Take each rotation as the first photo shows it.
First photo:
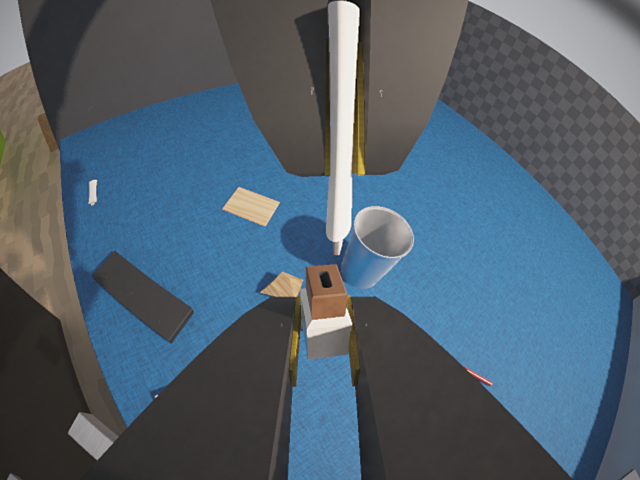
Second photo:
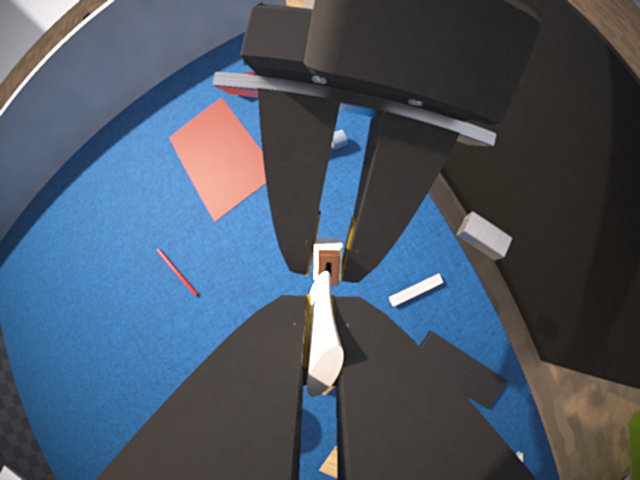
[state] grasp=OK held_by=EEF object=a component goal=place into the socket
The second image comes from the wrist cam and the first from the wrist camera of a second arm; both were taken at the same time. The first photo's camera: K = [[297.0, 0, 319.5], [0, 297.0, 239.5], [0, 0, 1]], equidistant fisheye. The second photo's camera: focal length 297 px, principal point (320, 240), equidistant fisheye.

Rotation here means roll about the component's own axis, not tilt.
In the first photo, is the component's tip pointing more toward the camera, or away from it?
Away

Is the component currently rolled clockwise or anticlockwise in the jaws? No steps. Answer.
Clockwise

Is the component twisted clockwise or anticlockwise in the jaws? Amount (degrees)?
21 degrees clockwise
